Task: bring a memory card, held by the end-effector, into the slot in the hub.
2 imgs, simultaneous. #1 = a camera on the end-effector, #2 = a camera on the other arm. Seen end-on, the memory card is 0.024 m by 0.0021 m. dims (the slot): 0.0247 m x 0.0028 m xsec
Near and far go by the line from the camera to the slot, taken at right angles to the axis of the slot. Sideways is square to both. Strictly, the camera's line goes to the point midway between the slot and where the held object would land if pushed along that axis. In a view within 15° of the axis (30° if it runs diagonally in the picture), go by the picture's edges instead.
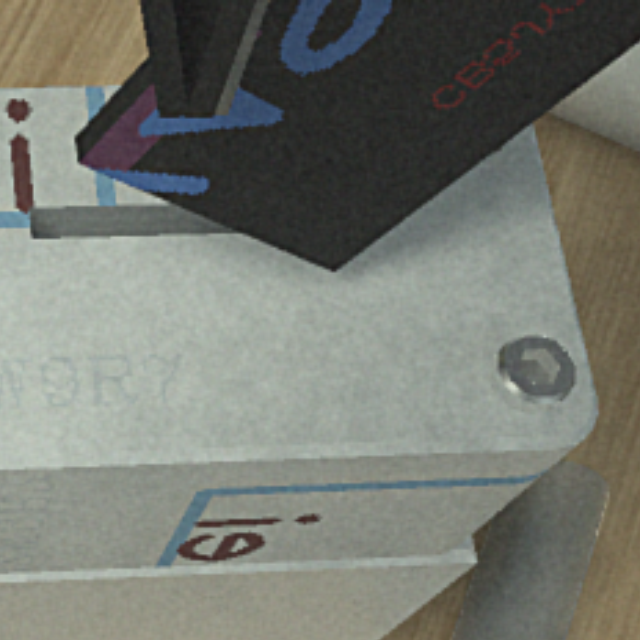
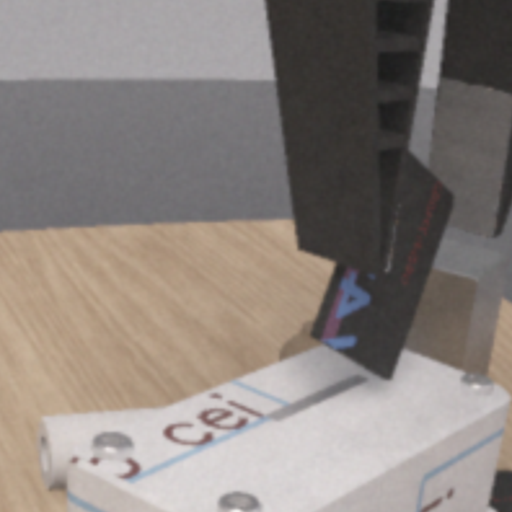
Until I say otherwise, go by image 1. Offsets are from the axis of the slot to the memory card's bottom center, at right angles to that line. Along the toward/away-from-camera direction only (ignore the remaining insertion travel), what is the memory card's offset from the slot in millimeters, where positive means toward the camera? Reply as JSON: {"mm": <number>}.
{"mm": 5.6}
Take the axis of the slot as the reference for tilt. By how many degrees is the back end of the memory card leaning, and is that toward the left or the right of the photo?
25°, toward the right.
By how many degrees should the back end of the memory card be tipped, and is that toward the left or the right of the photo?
25°, toward the left.
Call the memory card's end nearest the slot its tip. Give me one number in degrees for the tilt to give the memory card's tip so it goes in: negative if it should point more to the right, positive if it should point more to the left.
-25°
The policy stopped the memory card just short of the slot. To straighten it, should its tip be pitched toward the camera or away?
Its tip should be pitched away from the camera.
